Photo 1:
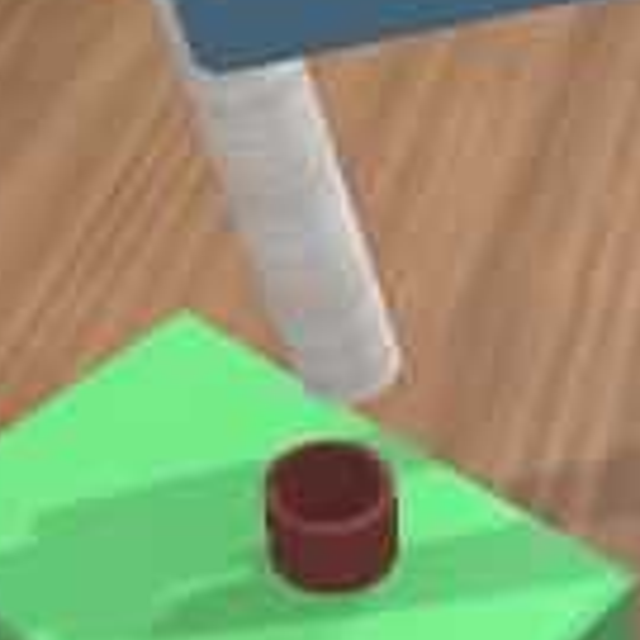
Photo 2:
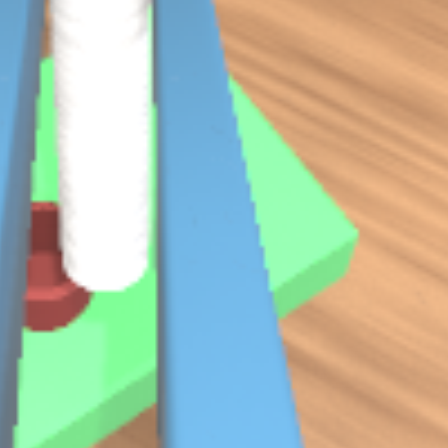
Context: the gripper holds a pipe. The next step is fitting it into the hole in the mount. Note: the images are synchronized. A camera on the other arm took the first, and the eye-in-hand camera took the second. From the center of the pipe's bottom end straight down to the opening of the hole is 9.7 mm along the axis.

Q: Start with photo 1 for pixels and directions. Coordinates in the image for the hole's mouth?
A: (329, 483)
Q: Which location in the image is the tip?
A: (349, 366)
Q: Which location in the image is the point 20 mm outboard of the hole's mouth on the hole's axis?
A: (320, 365)
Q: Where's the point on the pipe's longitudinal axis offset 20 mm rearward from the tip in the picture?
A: (309, 254)
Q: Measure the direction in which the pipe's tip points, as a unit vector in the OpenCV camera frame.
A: [0.22, 0.78, 0.59]
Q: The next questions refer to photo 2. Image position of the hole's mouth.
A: (42, 248)
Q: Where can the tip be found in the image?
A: (105, 254)
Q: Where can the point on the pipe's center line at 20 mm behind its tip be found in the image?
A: (103, 163)
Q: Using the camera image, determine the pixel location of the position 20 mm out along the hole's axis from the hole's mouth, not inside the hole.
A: (39, 185)
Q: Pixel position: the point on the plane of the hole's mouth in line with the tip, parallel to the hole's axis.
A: (104, 283)
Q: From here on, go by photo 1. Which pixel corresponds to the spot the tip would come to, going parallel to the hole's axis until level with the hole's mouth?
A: (352, 422)
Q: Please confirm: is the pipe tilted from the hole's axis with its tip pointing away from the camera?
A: Yes
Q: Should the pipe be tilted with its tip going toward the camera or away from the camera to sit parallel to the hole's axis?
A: Toward
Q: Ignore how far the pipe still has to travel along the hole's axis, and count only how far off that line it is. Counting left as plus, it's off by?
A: -3.5 mm
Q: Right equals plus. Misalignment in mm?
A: 3.5 mm
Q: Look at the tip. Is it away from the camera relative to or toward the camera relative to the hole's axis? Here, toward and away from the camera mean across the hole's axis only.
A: Away
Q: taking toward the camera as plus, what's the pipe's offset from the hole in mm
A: -10.8 mm
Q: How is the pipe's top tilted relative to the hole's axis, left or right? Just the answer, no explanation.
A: Left
